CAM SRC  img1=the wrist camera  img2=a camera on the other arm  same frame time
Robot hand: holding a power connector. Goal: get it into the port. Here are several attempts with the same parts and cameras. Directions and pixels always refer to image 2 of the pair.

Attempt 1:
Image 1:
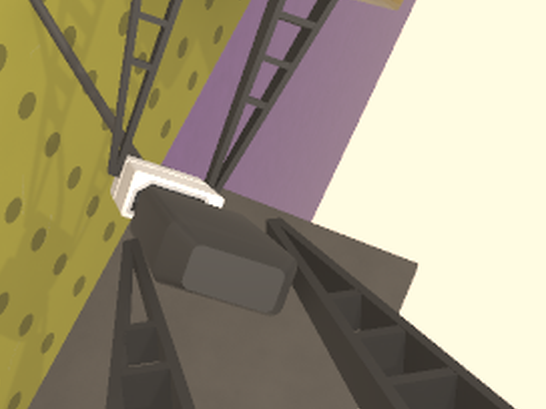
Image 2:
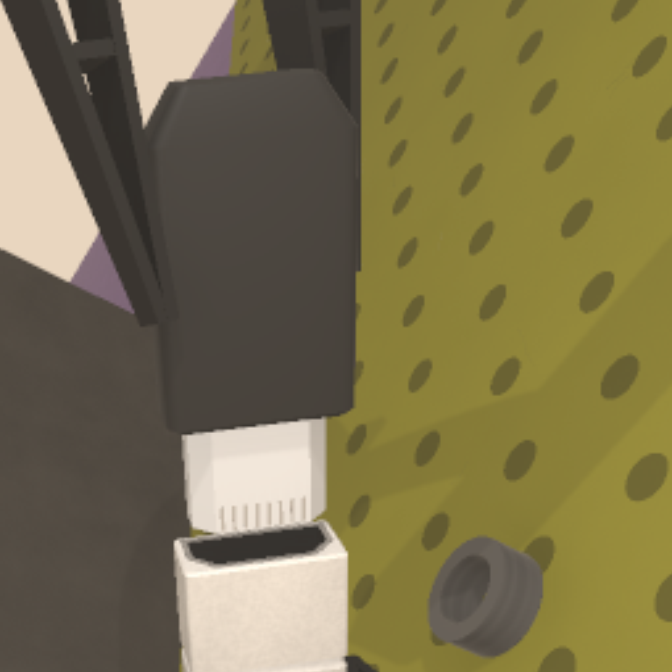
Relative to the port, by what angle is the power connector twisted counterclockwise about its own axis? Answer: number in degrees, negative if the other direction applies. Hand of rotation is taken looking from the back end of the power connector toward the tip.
0
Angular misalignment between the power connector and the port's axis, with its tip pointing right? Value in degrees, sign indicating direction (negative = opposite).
0
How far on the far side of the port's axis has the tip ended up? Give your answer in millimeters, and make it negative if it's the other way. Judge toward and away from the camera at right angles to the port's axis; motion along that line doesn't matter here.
0
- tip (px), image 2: x=257, y=518

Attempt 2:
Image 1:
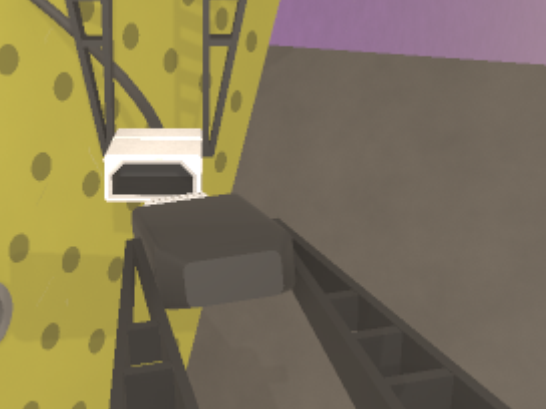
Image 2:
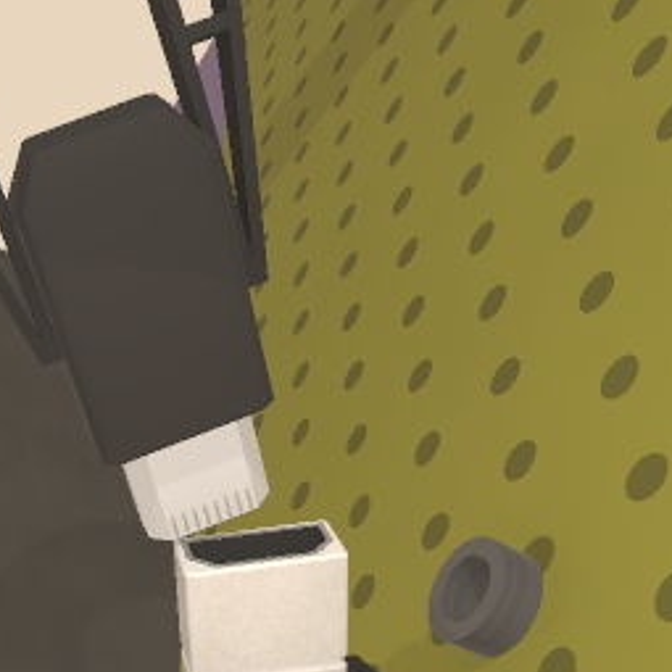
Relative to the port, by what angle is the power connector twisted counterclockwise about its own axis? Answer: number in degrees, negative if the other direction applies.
6
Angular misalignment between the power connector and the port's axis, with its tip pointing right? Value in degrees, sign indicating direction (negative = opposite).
11
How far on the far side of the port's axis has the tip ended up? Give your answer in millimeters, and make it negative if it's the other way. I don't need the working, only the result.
6
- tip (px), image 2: x=208, y=513
